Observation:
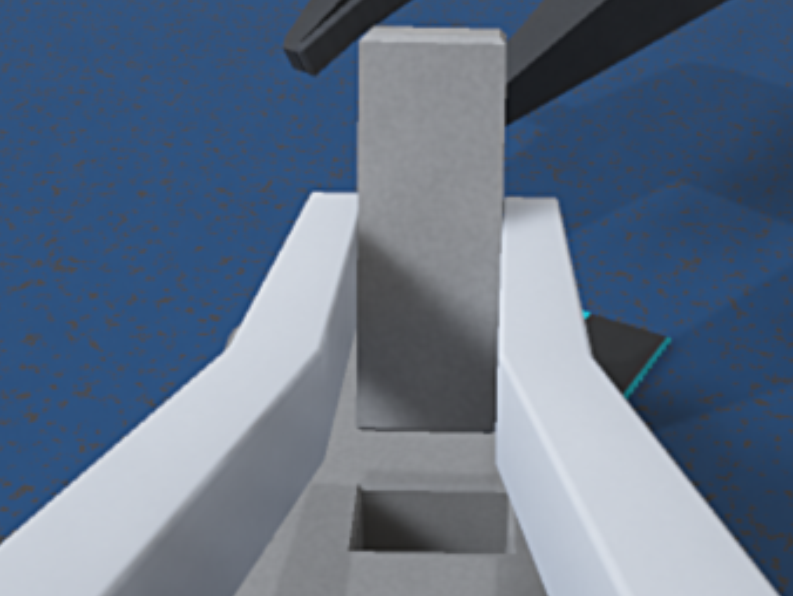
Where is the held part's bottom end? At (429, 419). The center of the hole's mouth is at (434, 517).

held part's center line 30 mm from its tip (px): (433, 127)
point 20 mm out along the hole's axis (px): (437, 352)
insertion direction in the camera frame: [-0.03, 0.95, 0.32]
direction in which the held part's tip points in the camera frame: [-0.02, 0.99, 0.10]
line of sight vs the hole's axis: 50°
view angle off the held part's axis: 67°
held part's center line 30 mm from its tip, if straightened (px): (434, 148)
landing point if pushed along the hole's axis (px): (427, 520)
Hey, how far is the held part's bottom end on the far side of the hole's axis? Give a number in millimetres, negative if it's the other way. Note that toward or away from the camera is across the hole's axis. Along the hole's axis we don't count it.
-0.6
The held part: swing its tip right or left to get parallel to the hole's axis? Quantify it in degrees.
0°
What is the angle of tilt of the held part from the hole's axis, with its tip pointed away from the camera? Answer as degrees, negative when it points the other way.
-13
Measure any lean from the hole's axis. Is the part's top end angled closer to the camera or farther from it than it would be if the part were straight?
It's angled farther from the camera.
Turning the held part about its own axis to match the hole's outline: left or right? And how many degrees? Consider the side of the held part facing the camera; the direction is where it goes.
right, 2°
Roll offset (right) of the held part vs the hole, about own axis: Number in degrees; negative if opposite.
-2
